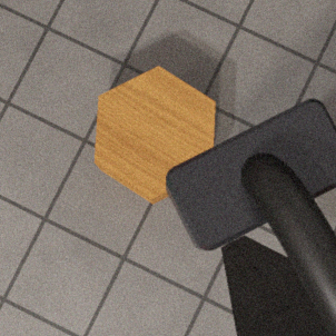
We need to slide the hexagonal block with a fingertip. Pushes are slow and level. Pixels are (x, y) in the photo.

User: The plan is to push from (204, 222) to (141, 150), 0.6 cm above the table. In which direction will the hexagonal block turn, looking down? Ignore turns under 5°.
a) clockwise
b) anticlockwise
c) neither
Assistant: a
